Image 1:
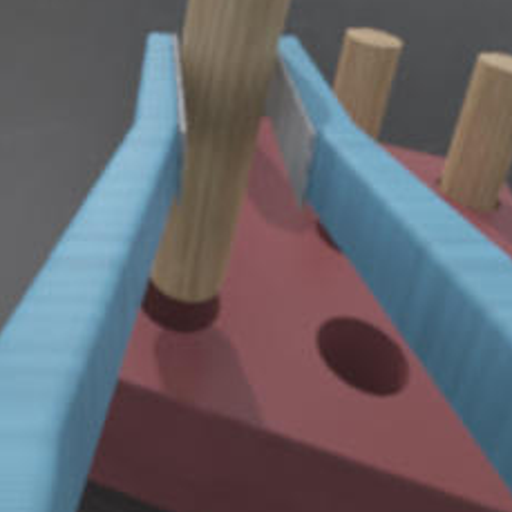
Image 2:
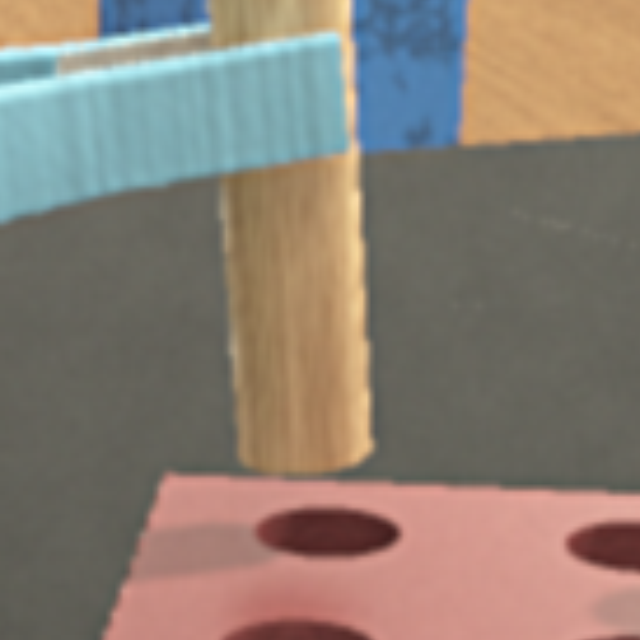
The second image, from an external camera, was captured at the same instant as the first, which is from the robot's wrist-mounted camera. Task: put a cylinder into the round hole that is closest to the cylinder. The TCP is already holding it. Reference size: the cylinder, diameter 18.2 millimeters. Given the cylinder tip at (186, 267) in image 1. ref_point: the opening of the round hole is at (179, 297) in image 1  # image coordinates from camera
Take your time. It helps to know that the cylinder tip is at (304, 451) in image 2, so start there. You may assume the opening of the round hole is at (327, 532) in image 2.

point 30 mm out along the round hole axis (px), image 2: (335, 322)
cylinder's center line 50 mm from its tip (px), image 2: (283, 87)
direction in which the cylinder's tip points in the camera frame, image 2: [0.11, 0.86, 0.50]
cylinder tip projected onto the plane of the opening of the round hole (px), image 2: (301, 533)
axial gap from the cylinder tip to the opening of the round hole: 12.0 mm
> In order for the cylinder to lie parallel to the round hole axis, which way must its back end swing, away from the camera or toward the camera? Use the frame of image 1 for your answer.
away
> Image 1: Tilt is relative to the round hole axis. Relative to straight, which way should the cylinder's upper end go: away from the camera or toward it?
Its upper end should go away from the camera.
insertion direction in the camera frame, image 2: [0.02, 0.87, 0.50]
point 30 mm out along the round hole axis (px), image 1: (196, 192)
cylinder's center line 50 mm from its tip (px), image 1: (223, 80)
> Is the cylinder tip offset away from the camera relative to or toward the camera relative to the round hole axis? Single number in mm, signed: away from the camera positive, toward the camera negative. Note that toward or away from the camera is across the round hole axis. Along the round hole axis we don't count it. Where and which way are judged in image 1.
-3.5
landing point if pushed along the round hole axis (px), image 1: (180, 309)
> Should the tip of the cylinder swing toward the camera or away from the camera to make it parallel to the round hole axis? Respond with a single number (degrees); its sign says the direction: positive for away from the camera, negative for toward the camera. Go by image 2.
-1
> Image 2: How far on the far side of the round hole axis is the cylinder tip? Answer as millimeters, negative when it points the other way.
-0.8
